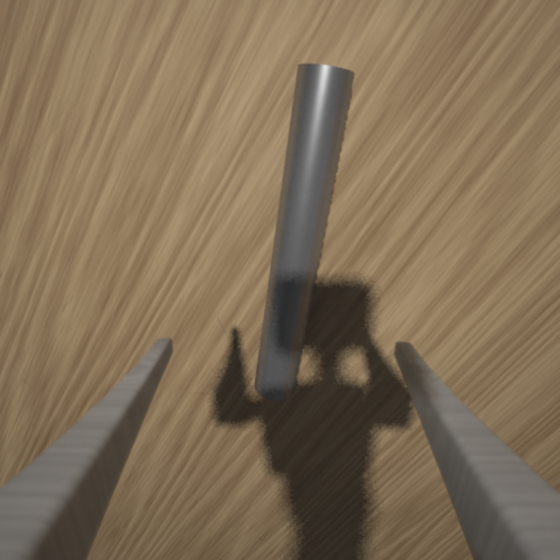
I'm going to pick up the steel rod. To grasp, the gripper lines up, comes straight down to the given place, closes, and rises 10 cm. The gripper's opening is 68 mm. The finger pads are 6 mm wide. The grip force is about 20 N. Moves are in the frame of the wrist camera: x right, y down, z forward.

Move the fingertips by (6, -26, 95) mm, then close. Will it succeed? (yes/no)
yes

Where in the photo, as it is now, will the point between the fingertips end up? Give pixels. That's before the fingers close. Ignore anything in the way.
(292, 270)

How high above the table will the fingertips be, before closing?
7 mm
